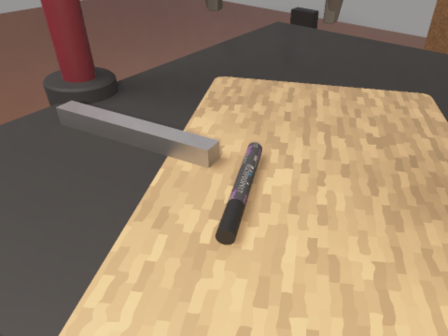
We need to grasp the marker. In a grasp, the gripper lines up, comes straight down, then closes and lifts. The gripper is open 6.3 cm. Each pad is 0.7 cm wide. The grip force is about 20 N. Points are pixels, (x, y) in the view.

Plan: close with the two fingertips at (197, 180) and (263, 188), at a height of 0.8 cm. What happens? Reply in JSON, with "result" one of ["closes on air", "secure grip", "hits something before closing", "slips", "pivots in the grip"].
{"result": "secure grip"}
